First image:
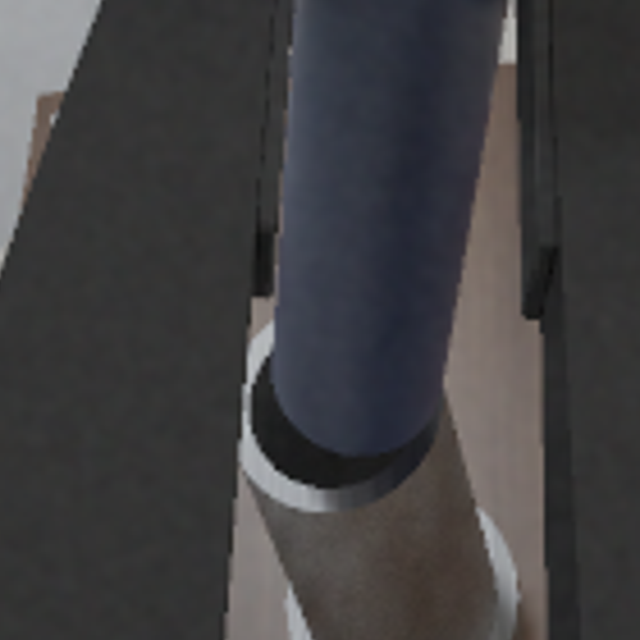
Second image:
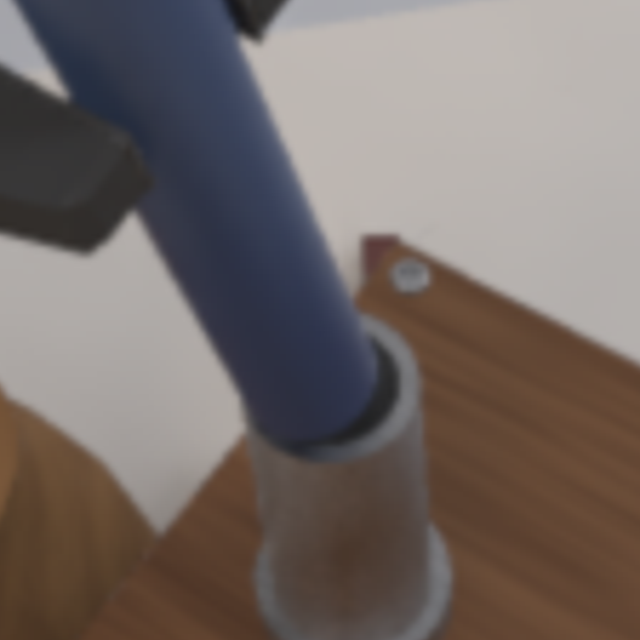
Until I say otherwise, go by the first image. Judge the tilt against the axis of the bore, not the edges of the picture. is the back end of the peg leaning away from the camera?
no
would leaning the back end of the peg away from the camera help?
yes
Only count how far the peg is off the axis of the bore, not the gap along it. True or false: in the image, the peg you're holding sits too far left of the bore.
False
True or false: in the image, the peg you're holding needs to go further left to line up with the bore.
True
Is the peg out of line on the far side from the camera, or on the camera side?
On the camera side, 1.1 mm.
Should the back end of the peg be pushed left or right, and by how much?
Left, 12°
